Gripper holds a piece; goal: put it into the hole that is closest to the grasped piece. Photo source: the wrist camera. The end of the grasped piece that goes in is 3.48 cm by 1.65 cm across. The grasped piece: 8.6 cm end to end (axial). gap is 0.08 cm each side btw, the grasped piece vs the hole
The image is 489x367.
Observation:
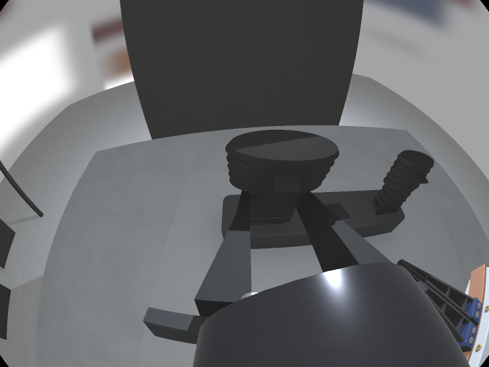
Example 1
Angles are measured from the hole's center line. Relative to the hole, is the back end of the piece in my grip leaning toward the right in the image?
Yes
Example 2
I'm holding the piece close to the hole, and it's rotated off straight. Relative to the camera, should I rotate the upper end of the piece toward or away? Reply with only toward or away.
away
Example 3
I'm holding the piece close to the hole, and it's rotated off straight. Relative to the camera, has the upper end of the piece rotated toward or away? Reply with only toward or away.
toward
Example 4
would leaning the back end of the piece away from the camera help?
yes
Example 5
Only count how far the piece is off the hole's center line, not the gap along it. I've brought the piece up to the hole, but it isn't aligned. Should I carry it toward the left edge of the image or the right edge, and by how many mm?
The left edge, 7.3 mm
